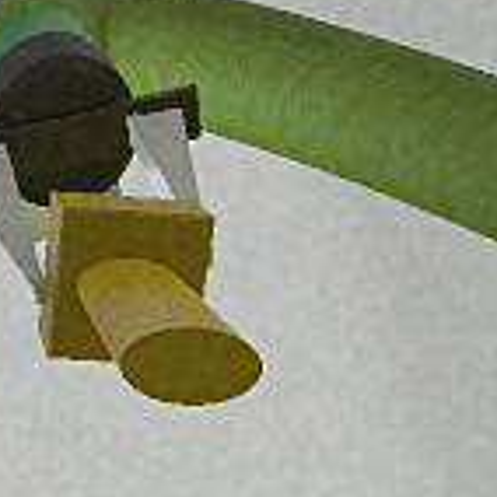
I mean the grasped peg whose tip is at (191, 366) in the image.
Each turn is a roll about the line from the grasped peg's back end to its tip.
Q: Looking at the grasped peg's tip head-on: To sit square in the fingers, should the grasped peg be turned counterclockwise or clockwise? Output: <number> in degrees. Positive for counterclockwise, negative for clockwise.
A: +15.8
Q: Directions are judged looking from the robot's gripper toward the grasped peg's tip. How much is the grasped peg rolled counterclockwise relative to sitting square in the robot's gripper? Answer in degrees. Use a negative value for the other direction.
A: +15.8
